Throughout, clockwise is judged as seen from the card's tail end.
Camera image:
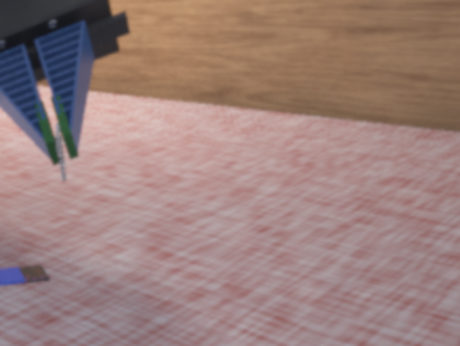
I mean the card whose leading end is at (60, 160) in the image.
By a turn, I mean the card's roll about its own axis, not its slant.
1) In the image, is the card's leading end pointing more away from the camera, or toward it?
Toward
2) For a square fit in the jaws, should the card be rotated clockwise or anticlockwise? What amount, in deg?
Clockwise, 8.5°
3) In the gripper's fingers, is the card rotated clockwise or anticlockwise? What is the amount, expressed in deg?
Anticlockwise, 8.5°
